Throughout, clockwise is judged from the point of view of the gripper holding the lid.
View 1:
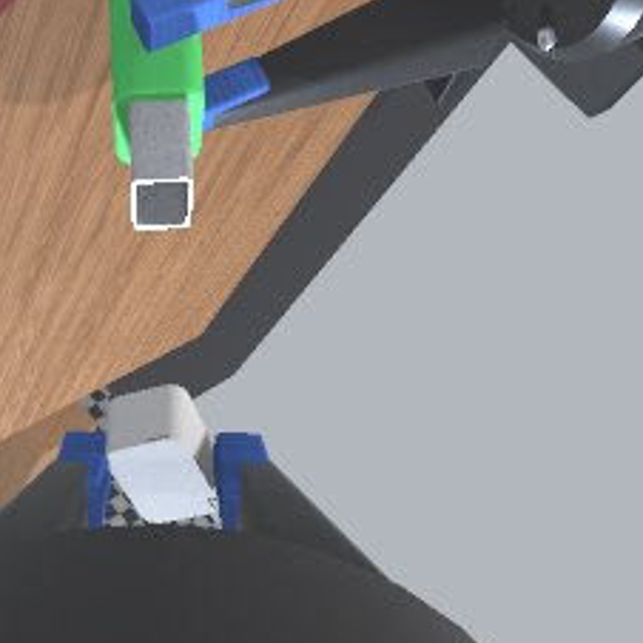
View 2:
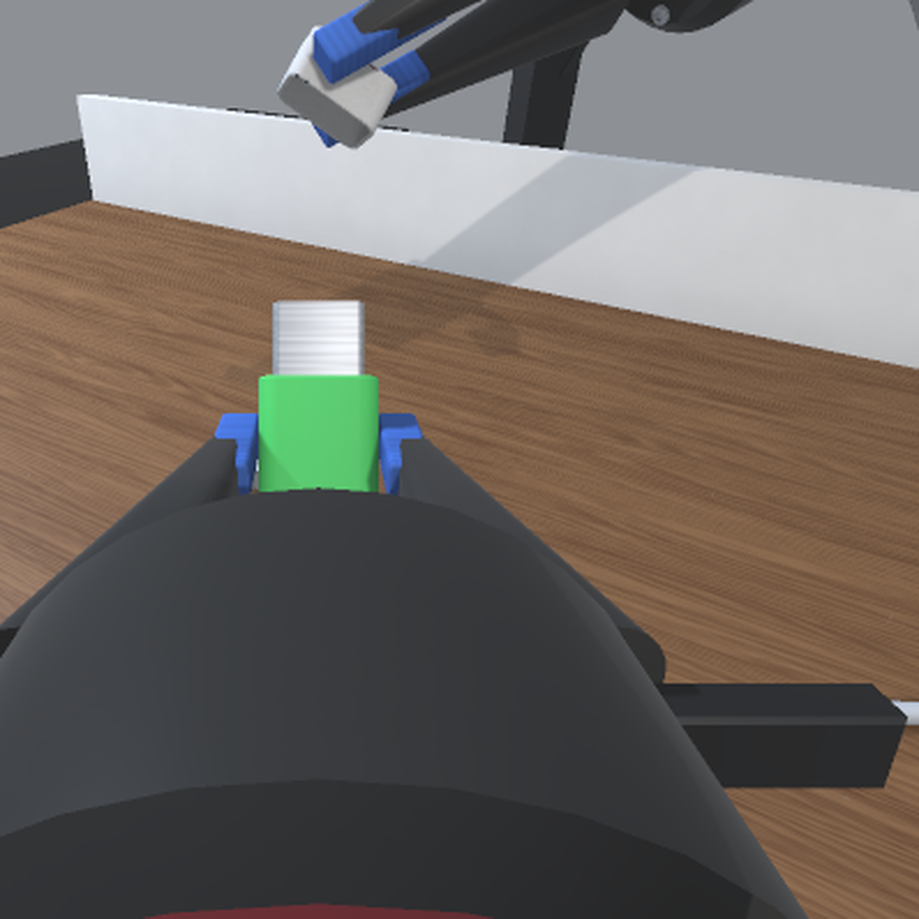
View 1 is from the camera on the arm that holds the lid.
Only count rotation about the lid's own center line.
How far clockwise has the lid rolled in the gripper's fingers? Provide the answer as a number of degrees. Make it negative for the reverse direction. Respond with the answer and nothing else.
-20.7
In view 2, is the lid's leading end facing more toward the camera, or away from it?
toward
